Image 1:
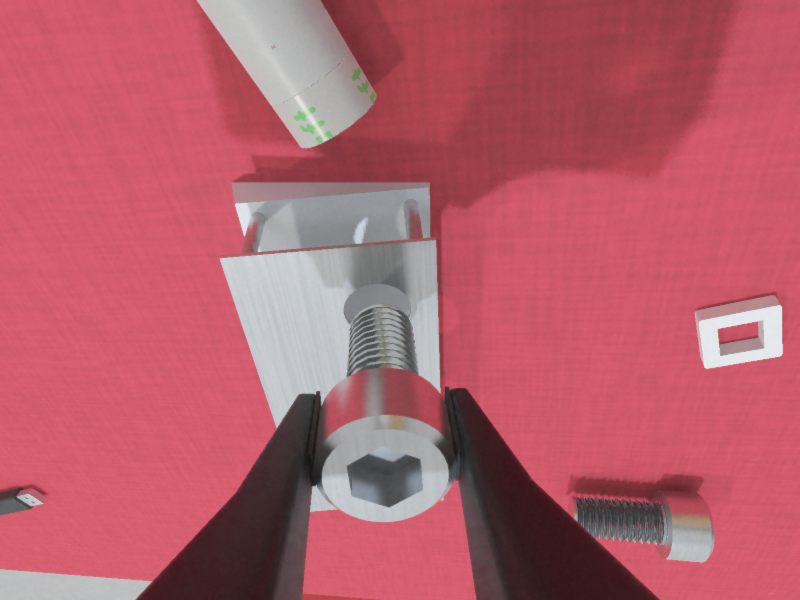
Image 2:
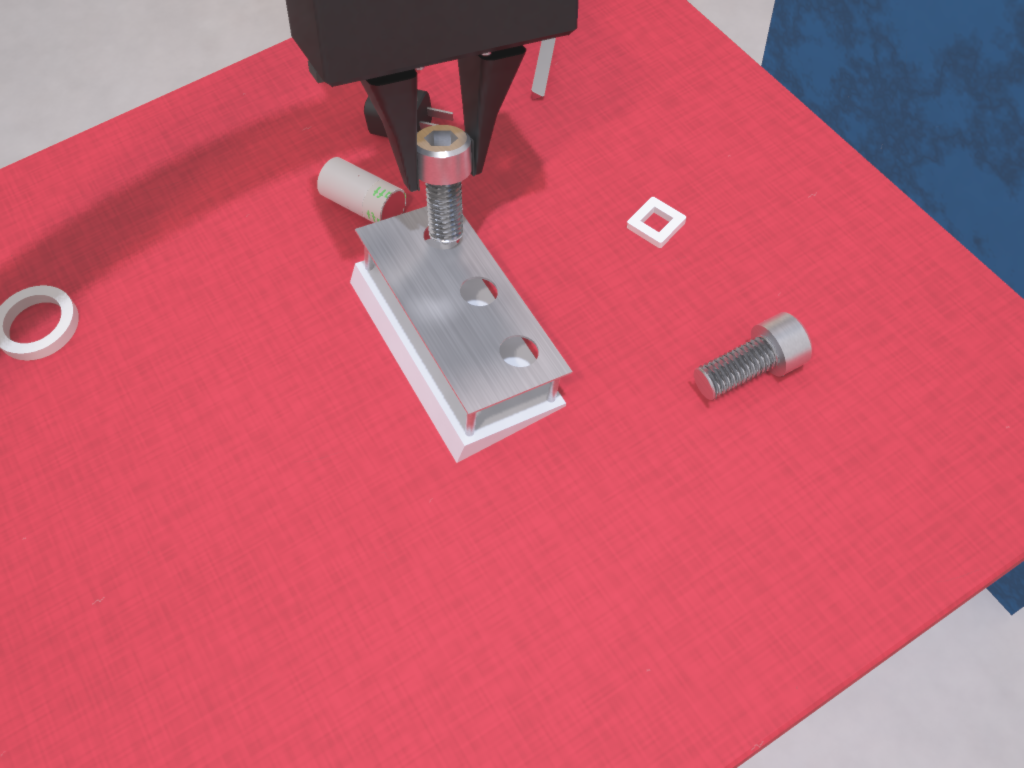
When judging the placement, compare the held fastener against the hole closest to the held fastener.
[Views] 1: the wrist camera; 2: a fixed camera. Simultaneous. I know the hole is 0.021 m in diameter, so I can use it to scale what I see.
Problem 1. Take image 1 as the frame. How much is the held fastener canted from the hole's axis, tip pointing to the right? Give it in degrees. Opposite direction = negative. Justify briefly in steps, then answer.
Tip at [381, 329]
50 mm back along its center line: [384, 443]
If it were straight, that would be at [386, 472]
The difference has a component of 1.3 px to the left
At about 4.27 px/mm, that's 1.3 / 4.27 = 0.3 mm
Its tail end leans asin(0.3 / 50) = 0° that way
So: 0
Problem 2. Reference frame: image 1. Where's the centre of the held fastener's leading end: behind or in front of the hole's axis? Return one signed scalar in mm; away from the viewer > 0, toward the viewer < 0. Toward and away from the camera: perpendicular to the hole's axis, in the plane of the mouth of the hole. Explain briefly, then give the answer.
Image 1: tip at [381, 329], hole at [377, 310]
Image 2: tip at [446, 233], hole at [441, 235]
Let g be the gap along the axis, d the offset away from image 1's camera, and s the offset to the right in image 1
s ≈ 0.9 mm
In image 1 it looks 6.0 mm out along the axis: 0.66 g + 0.76 d = 6.0
In image 2 it looks 1.5 mm out along the axis: 0.69 g - 0.65 d + 0.32 s = 1.5
Solving: g = 5.1 mm, d = 3.5 mm
So: 3.5
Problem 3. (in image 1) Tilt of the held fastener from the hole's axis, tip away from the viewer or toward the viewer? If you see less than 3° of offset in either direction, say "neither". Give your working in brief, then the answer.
If it were straight, the held fastener would be seen about 43° from end-on
It's seen about 31° from end-on
Its tail end leans 43 - 31 = 12° toward the viewer, so its tip points away from the viewer
So: away
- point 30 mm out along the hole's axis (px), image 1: [379, 383]
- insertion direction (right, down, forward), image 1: [-0.05, -0.64, 0.77]
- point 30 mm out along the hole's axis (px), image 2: [443, 197]
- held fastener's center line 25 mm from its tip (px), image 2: [444, 195]
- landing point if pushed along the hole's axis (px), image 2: [445, 239]
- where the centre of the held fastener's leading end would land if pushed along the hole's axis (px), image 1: [380, 318]
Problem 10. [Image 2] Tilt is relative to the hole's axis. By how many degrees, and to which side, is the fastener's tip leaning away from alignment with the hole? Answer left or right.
5 degrees, right
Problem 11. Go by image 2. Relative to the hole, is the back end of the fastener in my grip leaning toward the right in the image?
No
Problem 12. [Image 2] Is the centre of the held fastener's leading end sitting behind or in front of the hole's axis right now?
in front
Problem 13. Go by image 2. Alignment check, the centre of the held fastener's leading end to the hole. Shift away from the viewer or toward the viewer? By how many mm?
2.8 mm away
